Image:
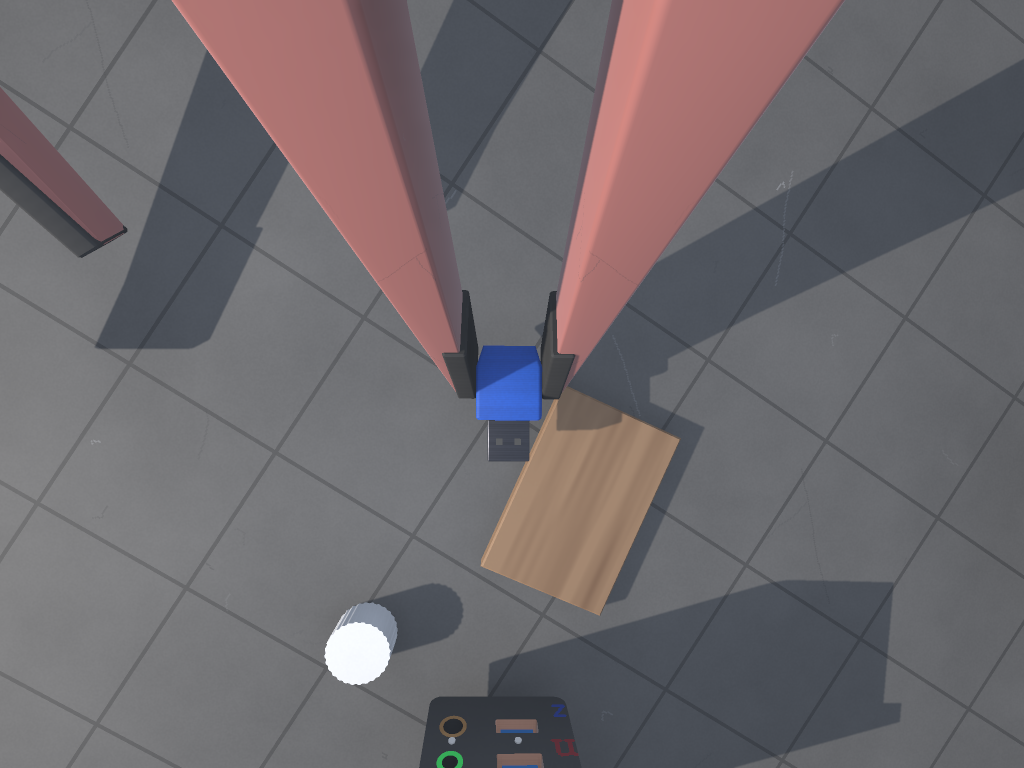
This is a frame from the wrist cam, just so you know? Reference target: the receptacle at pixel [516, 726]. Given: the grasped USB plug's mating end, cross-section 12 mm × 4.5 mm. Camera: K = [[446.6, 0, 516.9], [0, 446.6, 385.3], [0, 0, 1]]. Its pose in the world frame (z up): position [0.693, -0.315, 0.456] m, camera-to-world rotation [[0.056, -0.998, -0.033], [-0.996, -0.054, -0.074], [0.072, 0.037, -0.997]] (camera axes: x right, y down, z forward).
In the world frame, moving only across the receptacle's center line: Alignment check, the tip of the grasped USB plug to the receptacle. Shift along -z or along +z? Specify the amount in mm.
0.6 mm +z
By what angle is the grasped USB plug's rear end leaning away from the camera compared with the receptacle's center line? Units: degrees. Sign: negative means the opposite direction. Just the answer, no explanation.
0
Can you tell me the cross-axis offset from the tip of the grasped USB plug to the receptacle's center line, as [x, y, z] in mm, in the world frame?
[0.0, -6.9, 0.6]
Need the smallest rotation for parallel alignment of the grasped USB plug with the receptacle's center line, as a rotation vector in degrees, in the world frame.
[0, 0, -3]
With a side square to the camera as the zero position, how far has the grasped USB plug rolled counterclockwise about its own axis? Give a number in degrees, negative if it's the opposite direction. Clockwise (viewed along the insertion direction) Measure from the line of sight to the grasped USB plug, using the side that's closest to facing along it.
0
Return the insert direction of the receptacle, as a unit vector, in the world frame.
[-1.00, 0.00, 0.00]
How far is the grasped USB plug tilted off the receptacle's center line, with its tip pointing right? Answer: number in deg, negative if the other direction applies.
3
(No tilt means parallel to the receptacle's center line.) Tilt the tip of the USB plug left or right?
Left
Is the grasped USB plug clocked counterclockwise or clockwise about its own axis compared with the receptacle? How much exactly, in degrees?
3° clockwise
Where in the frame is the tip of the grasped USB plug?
(508, 460)
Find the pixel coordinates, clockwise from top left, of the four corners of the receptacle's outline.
(495, 719), (536, 719), (538, 732), (495, 733)
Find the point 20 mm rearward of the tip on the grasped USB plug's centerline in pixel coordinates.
(509, 391)
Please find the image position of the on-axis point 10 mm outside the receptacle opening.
(518, 693)
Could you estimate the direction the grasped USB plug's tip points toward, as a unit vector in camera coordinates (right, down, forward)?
[-0.01, 1.00, 0.04]
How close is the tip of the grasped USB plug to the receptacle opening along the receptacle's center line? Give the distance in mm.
79.2 mm
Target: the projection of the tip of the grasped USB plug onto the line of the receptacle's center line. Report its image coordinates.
(532, 461)
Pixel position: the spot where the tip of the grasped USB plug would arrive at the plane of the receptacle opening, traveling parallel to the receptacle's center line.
(493, 724)
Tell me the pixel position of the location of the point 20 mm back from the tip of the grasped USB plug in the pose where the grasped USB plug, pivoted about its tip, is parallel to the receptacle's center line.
(512, 391)
